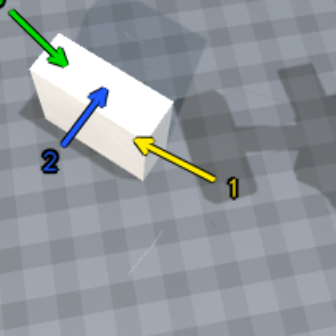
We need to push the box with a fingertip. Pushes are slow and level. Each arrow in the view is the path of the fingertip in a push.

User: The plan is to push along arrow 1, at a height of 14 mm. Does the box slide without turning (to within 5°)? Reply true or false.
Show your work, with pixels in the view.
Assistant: The push goes from [213, 179] to [137, 140].
In the view, it goes mostly left.
The center of mass is at [103, 111]. Projected to the push's height, it's at [104, 124].
The push's line passes through the center of mass.
Pushing left, through the center of mass, slides it with almost no turn.
Answer: true
